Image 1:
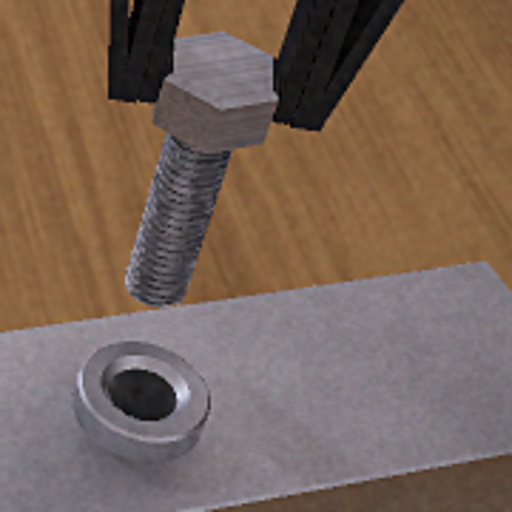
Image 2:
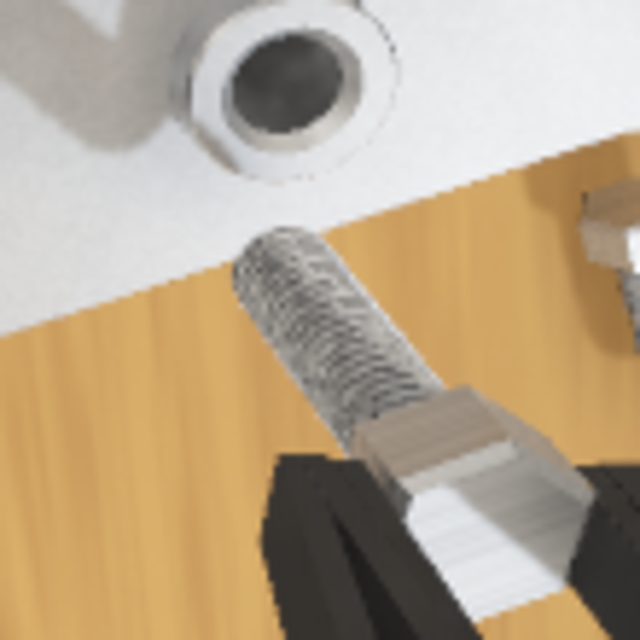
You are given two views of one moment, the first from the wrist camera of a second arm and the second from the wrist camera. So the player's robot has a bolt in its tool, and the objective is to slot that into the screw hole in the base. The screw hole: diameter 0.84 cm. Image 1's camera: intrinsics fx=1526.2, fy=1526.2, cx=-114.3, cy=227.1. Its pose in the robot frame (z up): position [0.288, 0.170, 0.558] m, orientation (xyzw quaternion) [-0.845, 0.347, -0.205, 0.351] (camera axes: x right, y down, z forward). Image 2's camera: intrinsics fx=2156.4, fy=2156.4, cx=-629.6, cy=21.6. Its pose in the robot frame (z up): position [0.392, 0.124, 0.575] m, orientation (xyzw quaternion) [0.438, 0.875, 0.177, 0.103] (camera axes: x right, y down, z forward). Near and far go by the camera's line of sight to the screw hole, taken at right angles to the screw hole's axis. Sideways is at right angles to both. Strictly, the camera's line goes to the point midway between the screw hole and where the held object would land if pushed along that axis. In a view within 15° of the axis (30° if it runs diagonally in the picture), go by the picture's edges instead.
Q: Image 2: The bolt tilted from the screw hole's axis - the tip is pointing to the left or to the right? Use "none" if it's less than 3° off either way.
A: none

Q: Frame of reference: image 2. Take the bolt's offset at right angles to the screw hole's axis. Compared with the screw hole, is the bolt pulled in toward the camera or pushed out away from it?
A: Pushed out
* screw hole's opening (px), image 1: [145, 388]
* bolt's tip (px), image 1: [154, 286]
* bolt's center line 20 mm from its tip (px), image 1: [191, 166]
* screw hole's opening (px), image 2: [292, 91]
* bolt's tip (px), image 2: [280, 269]
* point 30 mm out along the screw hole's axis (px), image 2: [464, 292]
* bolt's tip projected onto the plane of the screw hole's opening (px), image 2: [258, 239]
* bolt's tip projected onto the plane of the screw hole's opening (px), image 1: [146, 313]
